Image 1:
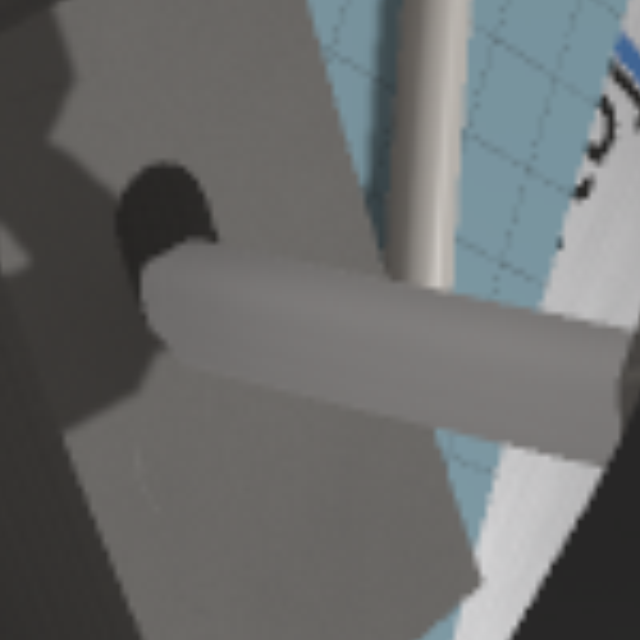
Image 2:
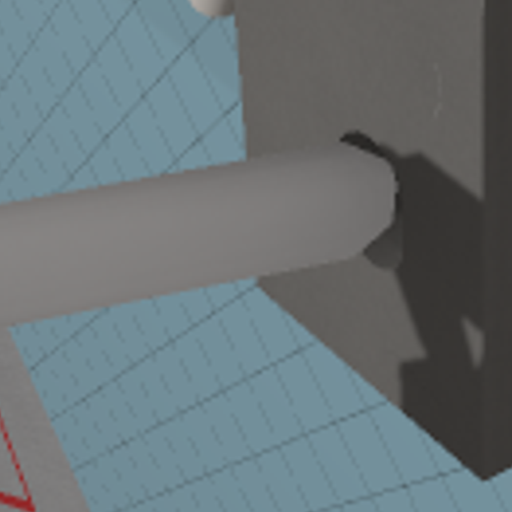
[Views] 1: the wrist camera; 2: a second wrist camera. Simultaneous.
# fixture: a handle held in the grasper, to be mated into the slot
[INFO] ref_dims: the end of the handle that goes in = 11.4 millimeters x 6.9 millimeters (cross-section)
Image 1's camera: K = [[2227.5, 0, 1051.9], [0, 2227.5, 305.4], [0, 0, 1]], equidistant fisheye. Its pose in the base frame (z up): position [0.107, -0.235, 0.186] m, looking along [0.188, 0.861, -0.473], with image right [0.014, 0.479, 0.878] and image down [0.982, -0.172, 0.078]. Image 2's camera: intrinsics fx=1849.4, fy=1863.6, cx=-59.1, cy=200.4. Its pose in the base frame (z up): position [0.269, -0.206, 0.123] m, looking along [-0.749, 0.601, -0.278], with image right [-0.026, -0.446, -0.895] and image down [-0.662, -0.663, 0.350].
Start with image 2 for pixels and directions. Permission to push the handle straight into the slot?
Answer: Not yet. Swing the handle's back end 10.8° down in the image, pivoting on its leading end. Move the handle 4.4 mm away from the camera. Then slide it straight in.
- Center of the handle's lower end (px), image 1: [160, 295]
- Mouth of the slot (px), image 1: [171, 246]
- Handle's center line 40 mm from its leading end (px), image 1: [553, 385]
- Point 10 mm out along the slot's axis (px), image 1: [246, 254]
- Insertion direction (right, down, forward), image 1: [-0.88, -0.08, 0.47]
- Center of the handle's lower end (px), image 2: [382, 193]
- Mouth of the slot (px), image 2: [369, 201]
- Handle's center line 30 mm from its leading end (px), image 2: [87, 249]
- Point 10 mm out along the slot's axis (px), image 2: [282, 238]
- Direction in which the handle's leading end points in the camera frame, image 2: [0.95, -0.17, 0.27]
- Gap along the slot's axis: 0.8 mm
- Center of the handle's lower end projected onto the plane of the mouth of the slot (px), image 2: [389, 190]
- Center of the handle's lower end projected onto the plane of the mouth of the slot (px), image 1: [154, 295]
